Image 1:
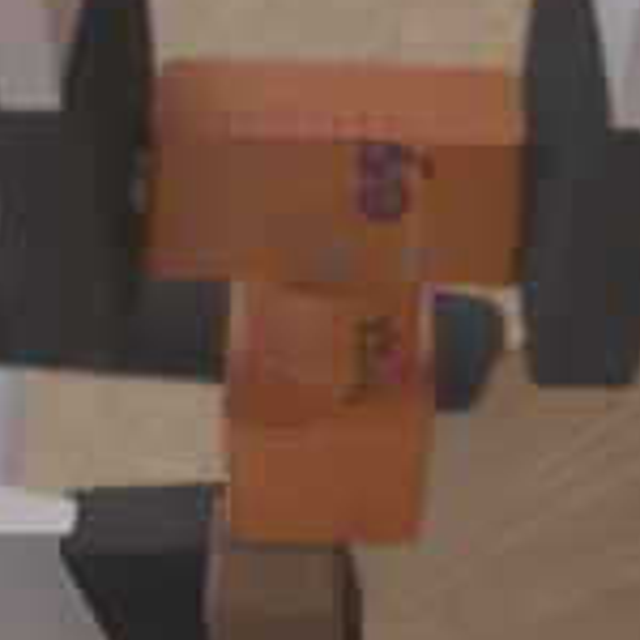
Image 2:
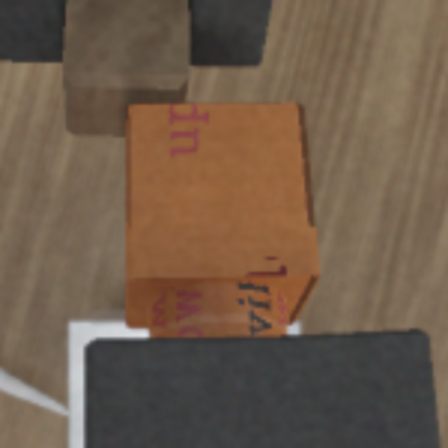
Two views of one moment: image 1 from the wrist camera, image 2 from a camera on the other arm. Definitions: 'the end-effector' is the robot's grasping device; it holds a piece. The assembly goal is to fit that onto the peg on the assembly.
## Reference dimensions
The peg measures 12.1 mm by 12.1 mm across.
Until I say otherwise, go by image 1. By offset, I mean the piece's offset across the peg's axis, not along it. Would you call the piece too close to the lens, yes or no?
No
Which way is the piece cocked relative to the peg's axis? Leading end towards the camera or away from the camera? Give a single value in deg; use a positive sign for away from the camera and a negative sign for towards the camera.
-1
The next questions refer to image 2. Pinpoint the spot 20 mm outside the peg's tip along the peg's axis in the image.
[120, 305]
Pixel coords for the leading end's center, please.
[210, 140]
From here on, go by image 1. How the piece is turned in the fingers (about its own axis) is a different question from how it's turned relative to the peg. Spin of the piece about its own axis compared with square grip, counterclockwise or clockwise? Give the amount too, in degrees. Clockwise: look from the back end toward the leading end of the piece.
0 degrees
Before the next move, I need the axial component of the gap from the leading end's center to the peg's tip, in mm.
1 mm
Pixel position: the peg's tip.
[275, 550]
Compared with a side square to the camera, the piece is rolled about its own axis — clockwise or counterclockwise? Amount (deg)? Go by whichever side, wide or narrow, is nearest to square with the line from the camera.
0 degrees
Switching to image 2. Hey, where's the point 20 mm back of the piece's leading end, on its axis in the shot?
[218, 328]
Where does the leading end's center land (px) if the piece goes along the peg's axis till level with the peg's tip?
[209, 135]
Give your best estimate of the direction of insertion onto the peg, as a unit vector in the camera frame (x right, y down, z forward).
[0.01, -0.81, 0.59]
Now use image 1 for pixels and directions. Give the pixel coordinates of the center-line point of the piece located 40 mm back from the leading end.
[337, 147]
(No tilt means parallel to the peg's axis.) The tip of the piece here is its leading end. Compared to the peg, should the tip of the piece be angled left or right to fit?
Right.
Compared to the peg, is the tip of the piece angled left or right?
Left.
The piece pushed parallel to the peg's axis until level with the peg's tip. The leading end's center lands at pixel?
[325, 471]
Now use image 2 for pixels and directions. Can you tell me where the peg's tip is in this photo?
[124, 113]
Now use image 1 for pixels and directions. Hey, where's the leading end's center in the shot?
[325, 468]
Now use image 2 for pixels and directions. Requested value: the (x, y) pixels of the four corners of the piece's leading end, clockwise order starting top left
[126, 101], [306, 100], [281, 173], [124, 174]
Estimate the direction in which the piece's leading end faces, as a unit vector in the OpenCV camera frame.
[-0.01, -0.82, 0.57]
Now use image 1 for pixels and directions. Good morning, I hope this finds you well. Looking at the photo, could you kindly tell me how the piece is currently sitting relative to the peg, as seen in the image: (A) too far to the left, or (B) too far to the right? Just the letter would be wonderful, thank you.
B
